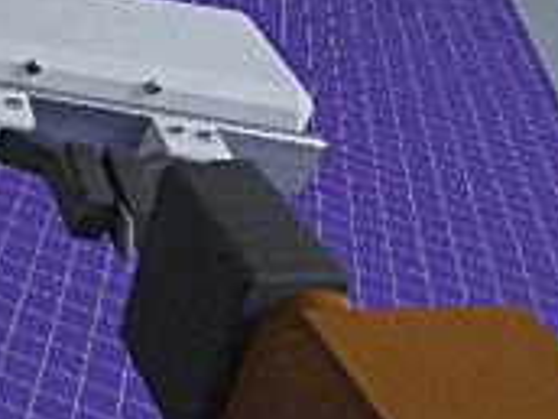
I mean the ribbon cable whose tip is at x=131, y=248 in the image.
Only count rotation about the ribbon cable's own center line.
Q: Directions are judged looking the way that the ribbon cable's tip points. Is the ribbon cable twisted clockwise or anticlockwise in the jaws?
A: Clockwise
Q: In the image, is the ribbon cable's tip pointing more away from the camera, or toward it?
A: Toward
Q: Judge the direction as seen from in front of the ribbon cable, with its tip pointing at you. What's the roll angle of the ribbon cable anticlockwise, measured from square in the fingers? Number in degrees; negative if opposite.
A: 15
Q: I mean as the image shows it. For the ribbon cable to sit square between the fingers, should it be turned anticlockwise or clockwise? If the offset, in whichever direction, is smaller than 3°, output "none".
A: Clockwise
